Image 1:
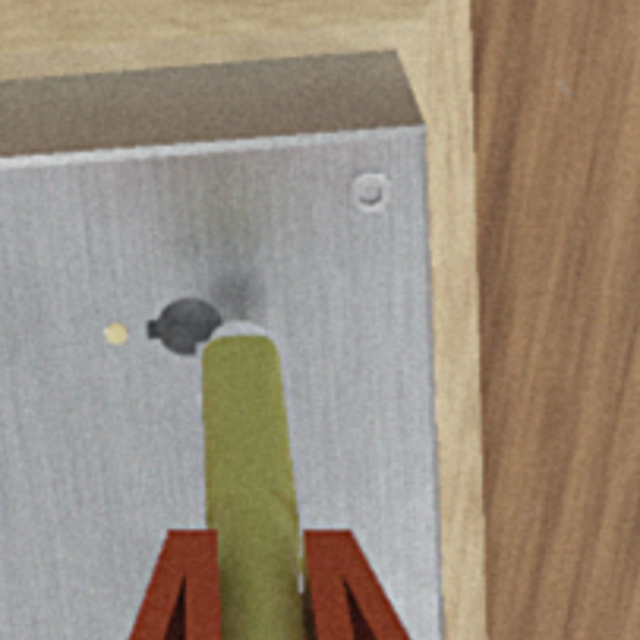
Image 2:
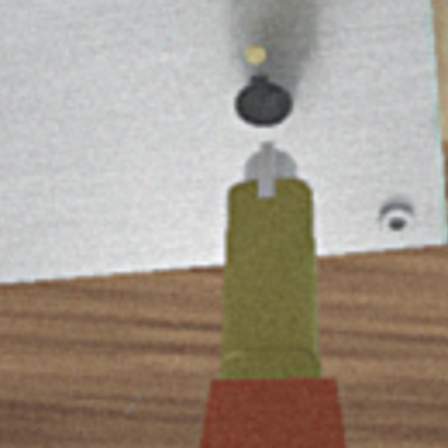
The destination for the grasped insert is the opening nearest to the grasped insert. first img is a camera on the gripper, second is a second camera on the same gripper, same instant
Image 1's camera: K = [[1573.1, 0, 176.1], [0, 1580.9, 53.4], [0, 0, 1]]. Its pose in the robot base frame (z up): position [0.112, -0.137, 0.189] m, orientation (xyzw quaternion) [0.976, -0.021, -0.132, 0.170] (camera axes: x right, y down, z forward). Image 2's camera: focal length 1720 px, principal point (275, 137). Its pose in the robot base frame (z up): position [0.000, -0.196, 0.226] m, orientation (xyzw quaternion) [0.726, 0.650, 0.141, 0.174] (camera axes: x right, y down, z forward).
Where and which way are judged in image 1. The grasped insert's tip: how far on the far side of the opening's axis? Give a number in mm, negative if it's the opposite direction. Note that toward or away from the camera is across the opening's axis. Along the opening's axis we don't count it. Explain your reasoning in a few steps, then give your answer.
Image 1: leading end at (239, 347), opening at (189, 327)
Image 2: leading end at (270, 168), opening at (263, 105)
Let g be the gap along the axis, d the offset away from image 1's camera, and s the offset to the right in image 1
s ≈ 4.5 mm
In image 1 it looks 1.8 mm out along the axis: 0.48 g + 0.87 d - 0.03 s = 1.8
In image 2 it looks 6.5 mm out along the axis: 0.63 g + 0.06 d + 0.78 s = 6.5
Solving: g = 4.8 mm, d = -0.4 mm
Answer: -0.4
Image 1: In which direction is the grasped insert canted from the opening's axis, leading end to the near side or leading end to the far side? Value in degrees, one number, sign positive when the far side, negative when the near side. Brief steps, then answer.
If it were straight, the grasped insert would be seen about 30° from end-on
It's seen about 30° from end-on
Its back end leans 30 - 30 = 0°
Answer: 0
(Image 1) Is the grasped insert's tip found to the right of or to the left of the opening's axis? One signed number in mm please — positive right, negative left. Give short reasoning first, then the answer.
Leading end at (239, 347), opening at (189, 327)
Gap along the axis ≈ 4.8 mm
Pushed straight in, it lands at (237, 321)
Its miss has a component of 48.4 px right
Scale that way ≈ 10.67 px/mm
Offset = 48.4 / 10.67 = 4.5 mm
Answer: +4.5
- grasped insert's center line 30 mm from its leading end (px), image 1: (255, 558)
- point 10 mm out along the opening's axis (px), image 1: (190, 383)
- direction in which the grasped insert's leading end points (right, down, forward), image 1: [0.00, -0.33, 0.94]
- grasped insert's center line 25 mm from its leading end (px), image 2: (270, 346)
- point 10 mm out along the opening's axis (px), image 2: (263, 168)
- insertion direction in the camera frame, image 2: [-0.01, -0.64, 0.77]
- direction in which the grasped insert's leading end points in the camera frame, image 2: [0.00, -0.65, 0.76]
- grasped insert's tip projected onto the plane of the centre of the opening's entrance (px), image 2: (270, 138)
